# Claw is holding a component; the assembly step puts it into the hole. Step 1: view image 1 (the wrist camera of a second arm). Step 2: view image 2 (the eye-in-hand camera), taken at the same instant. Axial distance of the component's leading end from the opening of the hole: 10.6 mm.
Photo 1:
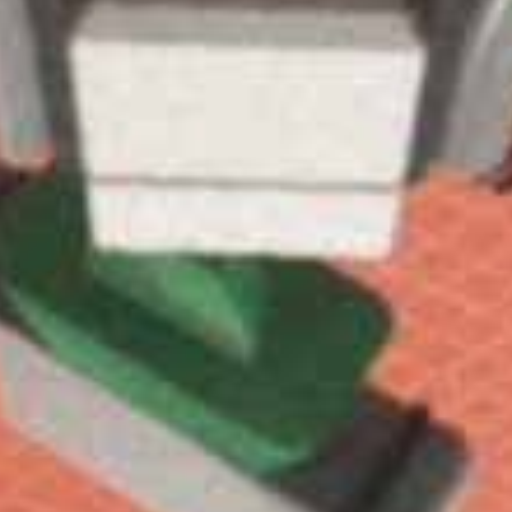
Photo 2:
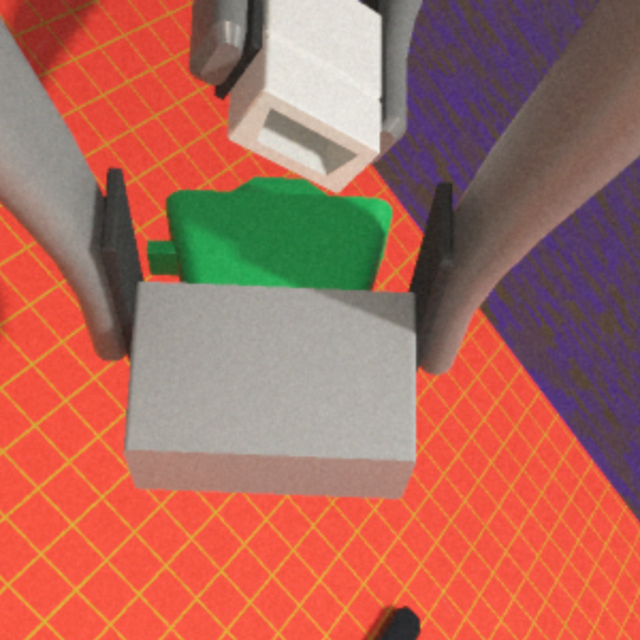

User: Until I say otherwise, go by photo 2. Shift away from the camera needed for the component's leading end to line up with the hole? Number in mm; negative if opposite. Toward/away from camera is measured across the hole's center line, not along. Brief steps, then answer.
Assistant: Photo 2: tip at [280, 184], hole at [304, 145]
Photo 1: tip at [189, 238], hole at [243, 181]
Let g be the gap along the axis, d the offset away from photo 2's camera, and s the offset to the right in photo 2
s ≈ -4.1 mm
In photo 2 it looks 6.1 mm out along the axis: 0.74 g + 0.67 d + 0.01 s = 6.1
In photo 1 it looks 5.2 mm out along the axis: 0.49 g - 0.74 d + 0.46 s = 5.2
Solving: g = 10.6 mm, d = -2.6 mm
Final answer: 2.6
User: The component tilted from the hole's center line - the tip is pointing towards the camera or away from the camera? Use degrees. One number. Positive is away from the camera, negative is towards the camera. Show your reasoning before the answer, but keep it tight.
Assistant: Tip at [280, 184]
50 mm back along its center line: [270, 444]
If it were straight, that would be at [270, 444]
The difference has a component of 0.4 px away from the camera
At about 2.66 px/mm, that's 0.4 / 2.66 = 0.2 mm
Its rear end leans asin(0.2 / 50) = 0° that way
Final answer: 0
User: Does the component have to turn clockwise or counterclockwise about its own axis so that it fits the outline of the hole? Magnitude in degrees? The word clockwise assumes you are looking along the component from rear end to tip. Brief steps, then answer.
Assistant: Across its tip, its midline runs from [255, 183] to [304, 185]
Matched to the hole, that would run from [259, 174] to [300, 194]
So it's rolled about 31° counterclockwise
Final answer: clockwise, 31°
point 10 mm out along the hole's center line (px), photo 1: [241, 237]
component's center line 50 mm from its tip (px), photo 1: [195, 444]
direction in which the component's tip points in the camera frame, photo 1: [0.03, -0.26, -0.97]
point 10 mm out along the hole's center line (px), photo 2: [302, 192]
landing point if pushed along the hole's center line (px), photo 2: [281, 134]
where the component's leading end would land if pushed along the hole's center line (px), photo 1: [187, 179]
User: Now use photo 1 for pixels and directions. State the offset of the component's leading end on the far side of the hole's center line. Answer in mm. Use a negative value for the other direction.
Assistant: 0.1
